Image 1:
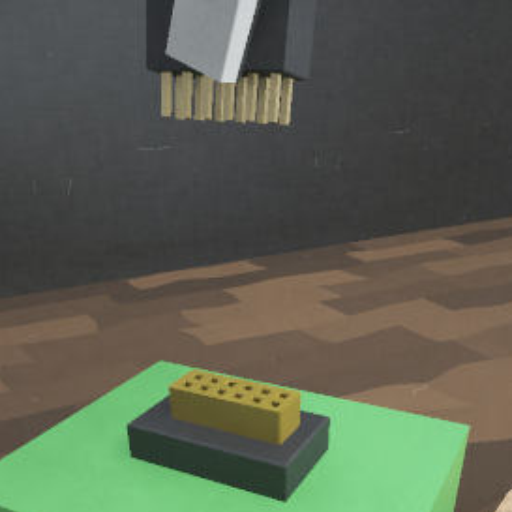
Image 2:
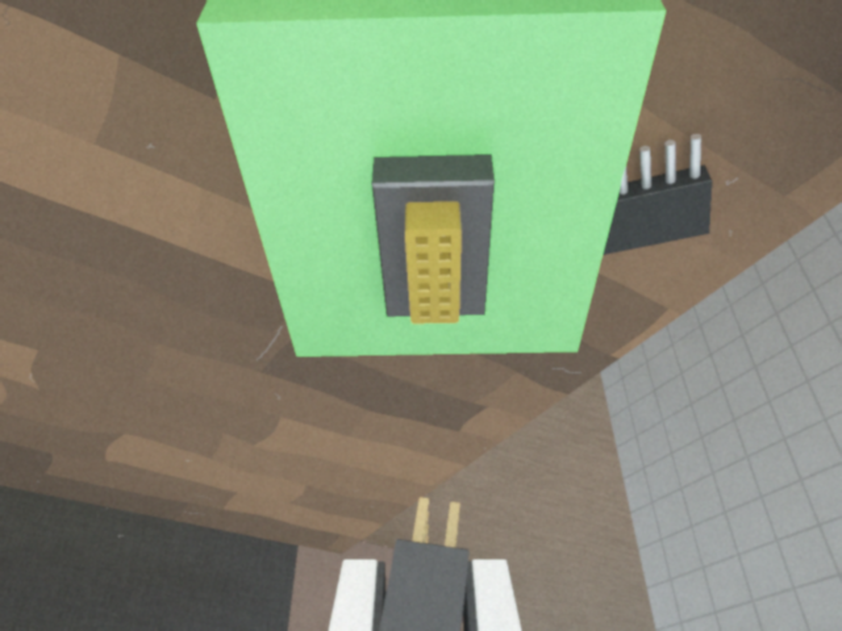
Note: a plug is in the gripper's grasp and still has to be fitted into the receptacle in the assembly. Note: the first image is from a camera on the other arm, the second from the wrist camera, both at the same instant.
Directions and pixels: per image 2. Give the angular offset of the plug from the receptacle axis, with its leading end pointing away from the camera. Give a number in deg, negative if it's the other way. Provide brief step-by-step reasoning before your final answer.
If it were straight, the plug would be seen about 69° from end-on
It's seen about 68° from end-on
Its tail end leans 69 - 68 = 1° toward the camera, so its leading end points away from the camera
Final answer: 1

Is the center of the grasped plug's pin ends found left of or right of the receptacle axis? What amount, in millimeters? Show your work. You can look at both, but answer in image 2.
Leading end at (438, 533), receptacle at (434, 280)
Gap along the axis ≈ 61.3 mm
Pushed straight in, it lands at (434, 281)
Its miss has a component of 0.0 px right
Scale that way ≈ 4.19 px/mm
Offset = 0.0 / 4.19 = 0.0 mm
Final answer: 0.0 mm

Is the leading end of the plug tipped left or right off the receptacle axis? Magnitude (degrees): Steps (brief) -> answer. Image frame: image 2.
Leading end at (438, 533)
10 mm back along its center line: (430, 591)
If it were straight, that would be at (439, 592)
The difference has a component of 9.1 px left
At about 5.96 px/mm, that's 9.1 / 5.96 = 1.5 mm
Its tail end leans asin(1.5 / 10) = 9° that way, so its leading end points right
Final answer: 9 degrees right

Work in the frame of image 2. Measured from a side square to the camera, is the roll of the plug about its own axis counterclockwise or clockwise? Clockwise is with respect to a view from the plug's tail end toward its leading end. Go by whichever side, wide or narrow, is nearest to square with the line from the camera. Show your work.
Across its leading end, its midline runs from (419, 531) to (456, 536)
Square to the camera, that would run from (420, 530) to (456, 536)
So it's rolled about 2° counterclockwise
Final answer: counterclockwise

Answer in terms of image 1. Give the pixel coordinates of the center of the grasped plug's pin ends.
(223, 120)

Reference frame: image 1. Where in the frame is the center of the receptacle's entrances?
(233, 389)

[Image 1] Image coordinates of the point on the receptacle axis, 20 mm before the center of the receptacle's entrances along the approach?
(231, 314)

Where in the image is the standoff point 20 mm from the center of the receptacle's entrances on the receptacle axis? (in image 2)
(435, 347)

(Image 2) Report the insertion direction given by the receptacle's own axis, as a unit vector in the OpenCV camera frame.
[0.00, -0.77, 0.64]

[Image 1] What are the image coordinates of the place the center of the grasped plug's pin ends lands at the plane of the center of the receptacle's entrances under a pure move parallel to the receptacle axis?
(232, 389)
